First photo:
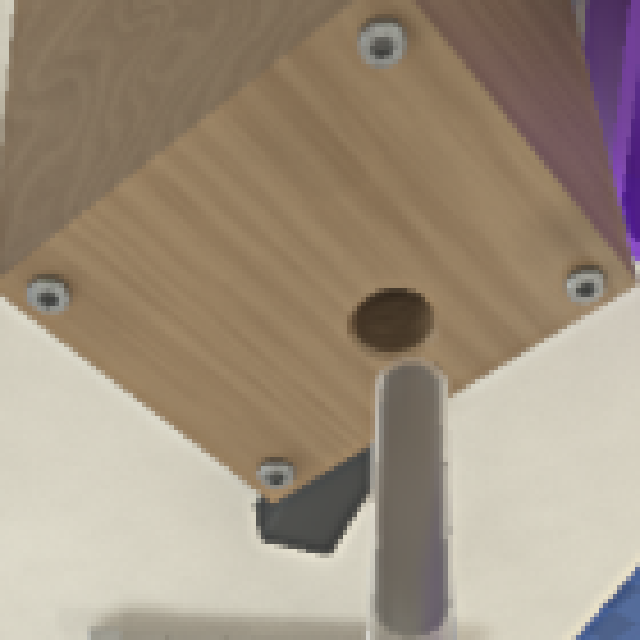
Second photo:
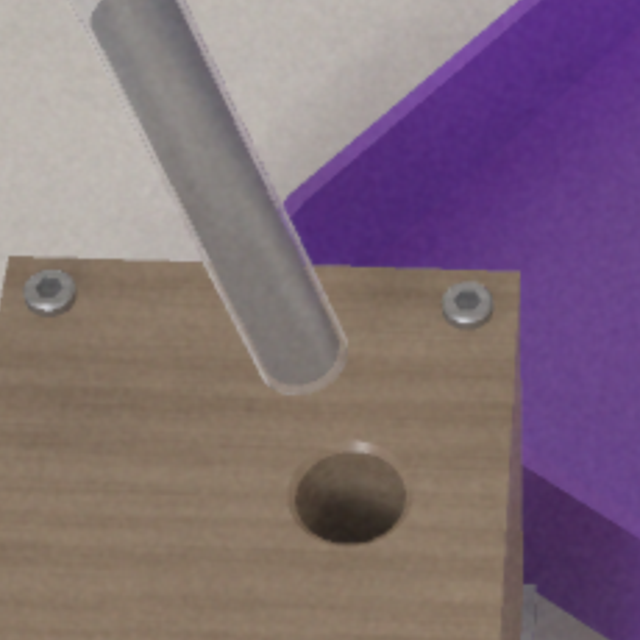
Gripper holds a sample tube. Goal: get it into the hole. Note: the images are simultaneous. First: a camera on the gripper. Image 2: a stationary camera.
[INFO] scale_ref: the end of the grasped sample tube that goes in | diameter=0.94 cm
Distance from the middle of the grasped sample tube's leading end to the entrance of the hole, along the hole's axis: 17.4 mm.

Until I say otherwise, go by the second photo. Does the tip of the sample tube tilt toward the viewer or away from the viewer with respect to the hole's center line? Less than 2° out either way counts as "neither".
toward
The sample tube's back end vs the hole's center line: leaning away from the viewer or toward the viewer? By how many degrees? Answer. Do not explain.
away, 9°
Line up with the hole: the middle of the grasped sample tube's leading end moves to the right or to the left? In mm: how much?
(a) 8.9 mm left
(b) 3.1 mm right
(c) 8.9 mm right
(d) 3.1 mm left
b
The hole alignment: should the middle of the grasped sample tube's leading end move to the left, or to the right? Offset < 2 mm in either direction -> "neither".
right
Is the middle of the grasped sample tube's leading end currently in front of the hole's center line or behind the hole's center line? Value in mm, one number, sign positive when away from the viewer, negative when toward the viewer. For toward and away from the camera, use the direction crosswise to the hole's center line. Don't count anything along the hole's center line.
4.5
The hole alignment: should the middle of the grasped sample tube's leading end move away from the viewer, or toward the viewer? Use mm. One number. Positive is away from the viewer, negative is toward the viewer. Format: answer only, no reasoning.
-4.5
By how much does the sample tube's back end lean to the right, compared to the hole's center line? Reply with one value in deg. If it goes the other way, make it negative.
-15
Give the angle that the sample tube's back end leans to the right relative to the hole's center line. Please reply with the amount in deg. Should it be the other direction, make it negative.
-15
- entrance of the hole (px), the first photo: [394, 324]
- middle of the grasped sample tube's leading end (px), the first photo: [411, 385]
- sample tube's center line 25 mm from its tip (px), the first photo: [411, 488]
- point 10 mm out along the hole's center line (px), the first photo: [400, 376]
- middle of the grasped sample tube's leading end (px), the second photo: [307, 363]
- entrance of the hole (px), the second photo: [350, 493]
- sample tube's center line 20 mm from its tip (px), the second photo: [240, 228]
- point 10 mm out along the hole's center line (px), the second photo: [345, 439]
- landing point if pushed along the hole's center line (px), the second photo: [317, 461]
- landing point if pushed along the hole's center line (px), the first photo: [400, 293]
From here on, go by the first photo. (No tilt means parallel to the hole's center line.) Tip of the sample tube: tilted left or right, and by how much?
Right by 3°
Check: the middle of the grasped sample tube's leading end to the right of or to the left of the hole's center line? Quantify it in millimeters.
right, 1.3 mm
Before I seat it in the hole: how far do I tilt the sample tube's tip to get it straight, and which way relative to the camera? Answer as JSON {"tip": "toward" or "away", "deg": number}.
{"tip": "toward", "deg": 17}
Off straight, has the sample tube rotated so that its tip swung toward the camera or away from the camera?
Away from the camera
